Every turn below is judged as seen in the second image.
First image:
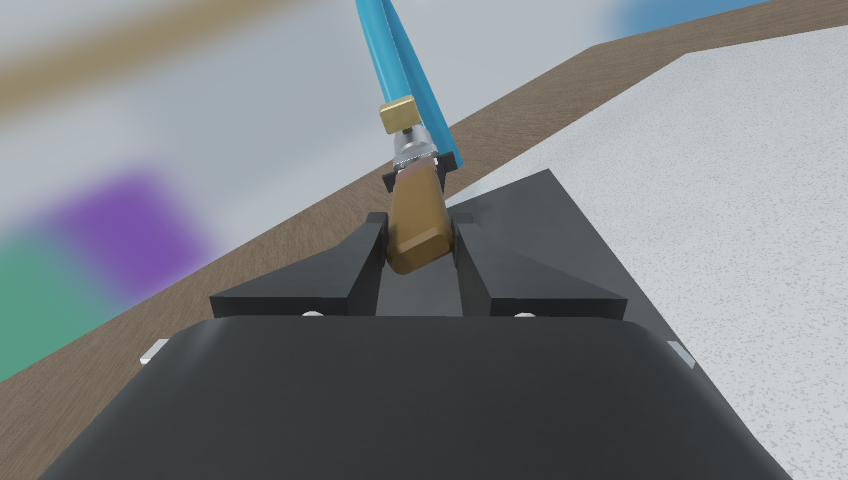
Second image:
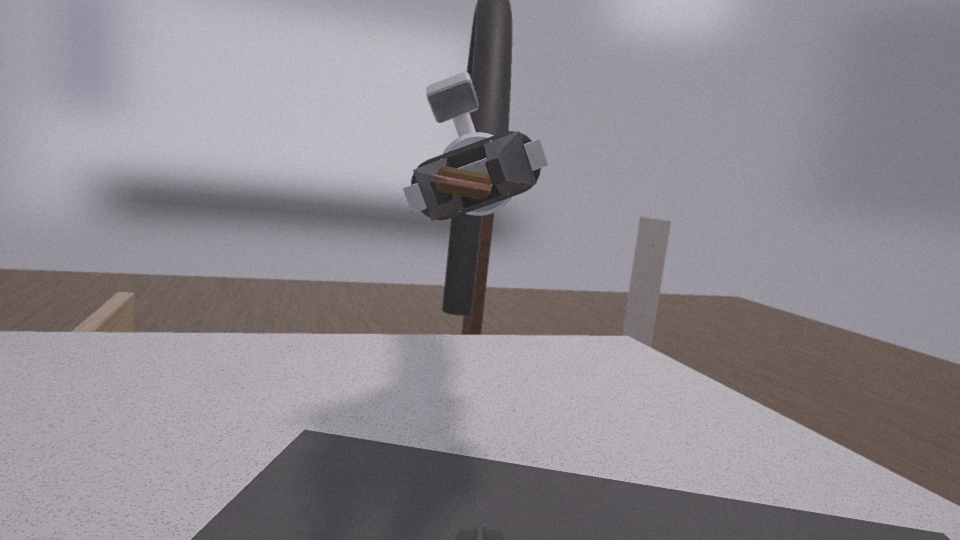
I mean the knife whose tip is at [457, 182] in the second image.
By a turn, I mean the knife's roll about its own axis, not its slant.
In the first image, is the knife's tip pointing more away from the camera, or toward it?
Away

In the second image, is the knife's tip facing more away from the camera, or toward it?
Toward

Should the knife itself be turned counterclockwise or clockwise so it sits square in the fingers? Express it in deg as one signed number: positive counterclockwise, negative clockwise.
30
